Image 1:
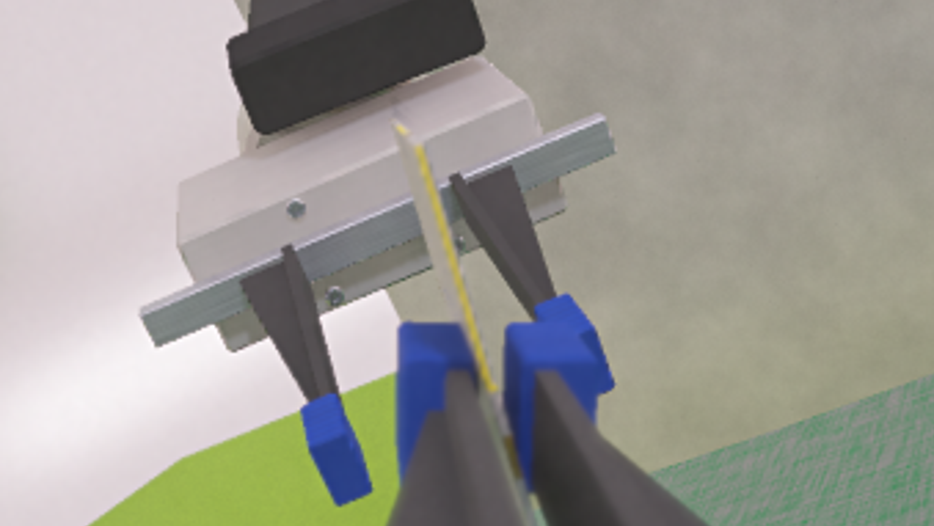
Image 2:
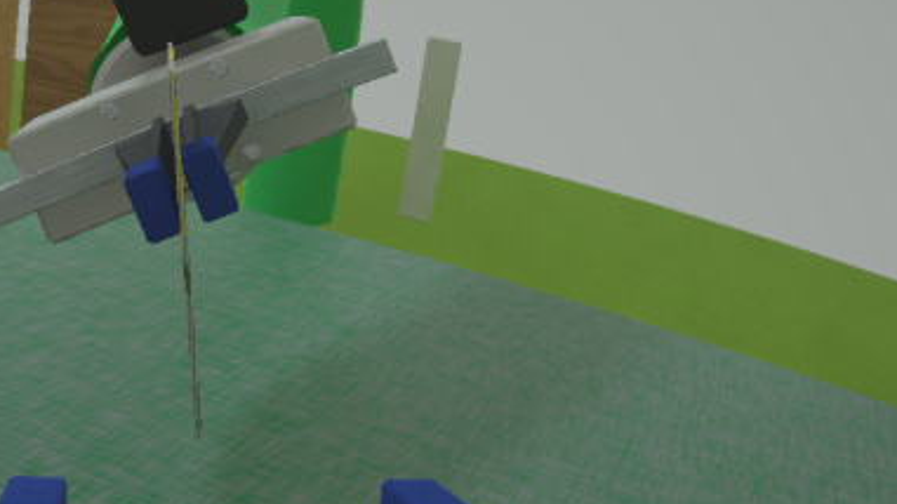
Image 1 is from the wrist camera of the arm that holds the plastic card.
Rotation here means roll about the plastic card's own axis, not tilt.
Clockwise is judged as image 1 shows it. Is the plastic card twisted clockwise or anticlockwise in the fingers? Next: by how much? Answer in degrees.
Anticlockwise, 18°
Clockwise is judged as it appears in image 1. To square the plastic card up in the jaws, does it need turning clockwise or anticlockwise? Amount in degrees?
Clockwise, 18°
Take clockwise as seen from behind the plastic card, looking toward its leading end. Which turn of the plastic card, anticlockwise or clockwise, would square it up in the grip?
Clockwise
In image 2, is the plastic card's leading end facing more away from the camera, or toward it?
Toward
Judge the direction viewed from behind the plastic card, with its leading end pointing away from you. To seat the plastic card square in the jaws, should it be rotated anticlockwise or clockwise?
Clockwise
